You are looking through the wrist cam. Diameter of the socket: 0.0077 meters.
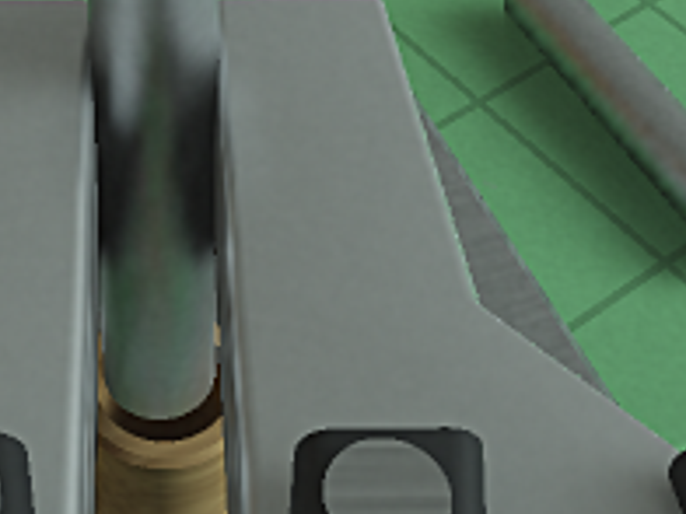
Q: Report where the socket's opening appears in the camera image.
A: (164, 381)

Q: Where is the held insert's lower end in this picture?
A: (159, 370)

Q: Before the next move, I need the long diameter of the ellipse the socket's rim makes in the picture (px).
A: 137

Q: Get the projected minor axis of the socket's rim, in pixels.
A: 117

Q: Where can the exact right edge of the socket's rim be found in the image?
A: (232, 381)

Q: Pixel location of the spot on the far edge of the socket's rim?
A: (163, 324)

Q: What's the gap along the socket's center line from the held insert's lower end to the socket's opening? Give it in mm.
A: 2 mm

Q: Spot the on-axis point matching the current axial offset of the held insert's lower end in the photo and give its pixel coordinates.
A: (164, 361)

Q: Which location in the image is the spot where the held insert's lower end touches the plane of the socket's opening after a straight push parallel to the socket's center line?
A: (159, 389)

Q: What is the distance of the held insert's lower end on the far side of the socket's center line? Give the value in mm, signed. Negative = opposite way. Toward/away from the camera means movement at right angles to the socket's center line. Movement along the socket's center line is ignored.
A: -1

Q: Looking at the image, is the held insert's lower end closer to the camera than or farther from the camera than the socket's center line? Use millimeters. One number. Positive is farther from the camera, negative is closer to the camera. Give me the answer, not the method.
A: -1

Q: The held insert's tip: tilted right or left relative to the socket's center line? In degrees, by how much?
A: 0 degrees
